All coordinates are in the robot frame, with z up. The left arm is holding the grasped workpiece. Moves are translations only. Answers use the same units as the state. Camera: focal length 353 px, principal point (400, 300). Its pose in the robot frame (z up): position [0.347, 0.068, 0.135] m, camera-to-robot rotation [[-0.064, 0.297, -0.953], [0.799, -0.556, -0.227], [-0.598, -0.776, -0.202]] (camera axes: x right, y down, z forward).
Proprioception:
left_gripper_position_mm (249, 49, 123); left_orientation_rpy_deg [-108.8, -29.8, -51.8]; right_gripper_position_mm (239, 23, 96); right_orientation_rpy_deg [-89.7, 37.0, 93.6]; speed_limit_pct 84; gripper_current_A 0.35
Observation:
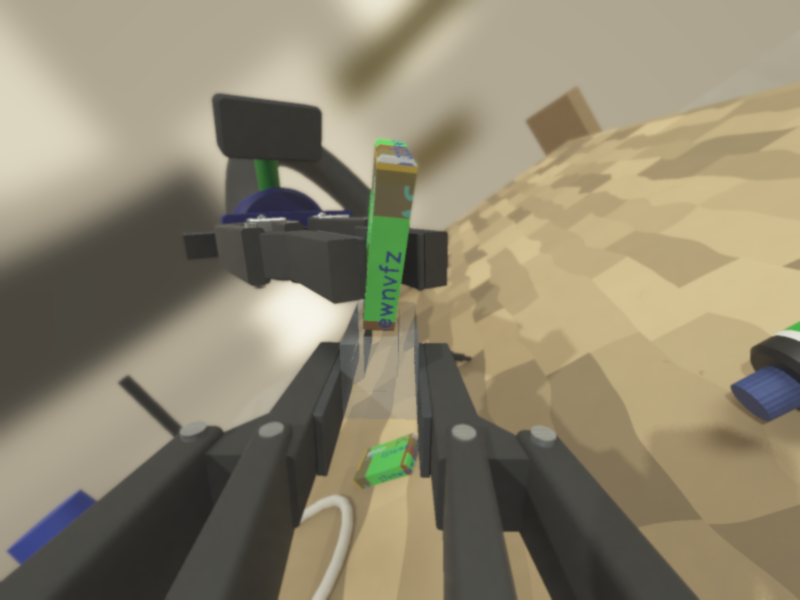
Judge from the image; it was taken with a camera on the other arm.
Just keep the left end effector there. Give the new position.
(249, 49, 123)
